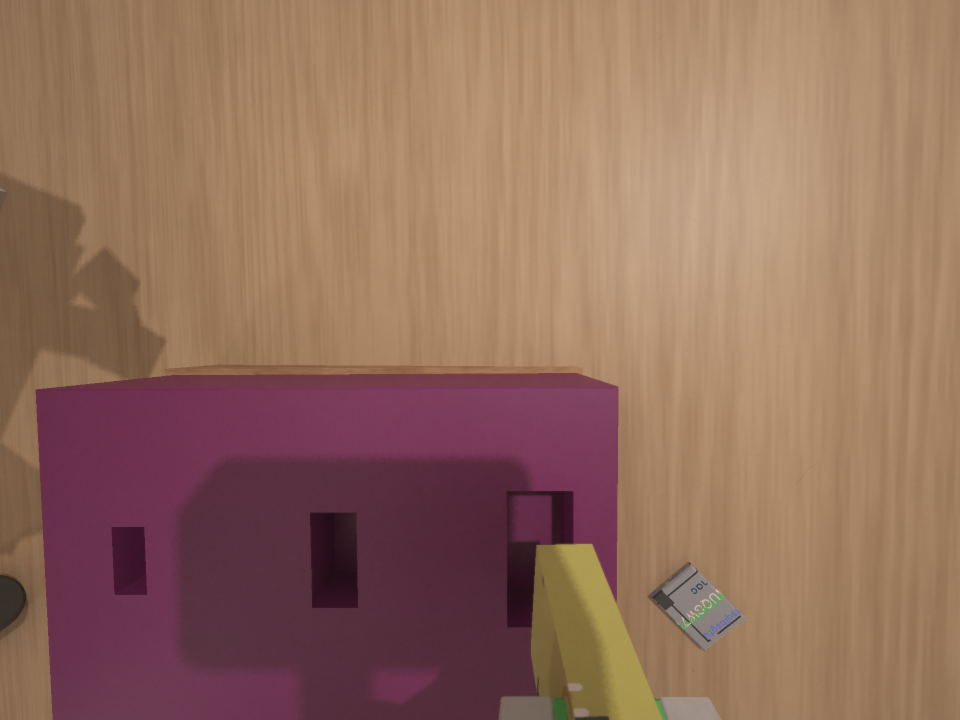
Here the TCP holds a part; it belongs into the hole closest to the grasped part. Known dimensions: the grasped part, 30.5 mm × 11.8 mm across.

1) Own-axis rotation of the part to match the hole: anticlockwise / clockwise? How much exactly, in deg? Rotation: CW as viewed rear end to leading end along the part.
0 degrees
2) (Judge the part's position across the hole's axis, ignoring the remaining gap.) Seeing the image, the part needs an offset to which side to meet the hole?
The left
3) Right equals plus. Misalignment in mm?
2 mm
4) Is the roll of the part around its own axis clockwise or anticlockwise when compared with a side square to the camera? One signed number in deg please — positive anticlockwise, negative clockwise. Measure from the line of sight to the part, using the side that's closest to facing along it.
-14
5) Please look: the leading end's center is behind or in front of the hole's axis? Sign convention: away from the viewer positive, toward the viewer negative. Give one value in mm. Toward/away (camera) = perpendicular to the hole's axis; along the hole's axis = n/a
2
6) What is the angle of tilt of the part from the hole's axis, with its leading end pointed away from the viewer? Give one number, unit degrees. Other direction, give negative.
-15
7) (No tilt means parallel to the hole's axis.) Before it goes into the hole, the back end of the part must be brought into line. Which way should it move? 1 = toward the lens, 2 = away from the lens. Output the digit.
1
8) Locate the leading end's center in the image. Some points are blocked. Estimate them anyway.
(559, 598)
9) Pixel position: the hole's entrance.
(540, 559)
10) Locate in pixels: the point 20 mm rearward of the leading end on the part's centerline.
(583, 695)
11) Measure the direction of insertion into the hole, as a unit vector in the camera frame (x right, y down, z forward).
[0.01, -0.04, 1.00]
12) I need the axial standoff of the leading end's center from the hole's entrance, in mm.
13 mm
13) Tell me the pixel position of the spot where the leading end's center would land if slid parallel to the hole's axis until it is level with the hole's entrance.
(549, 566)
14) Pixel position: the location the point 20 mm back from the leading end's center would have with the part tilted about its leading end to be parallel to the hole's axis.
(580, 669)
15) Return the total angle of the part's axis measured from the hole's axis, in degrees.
16 degrees
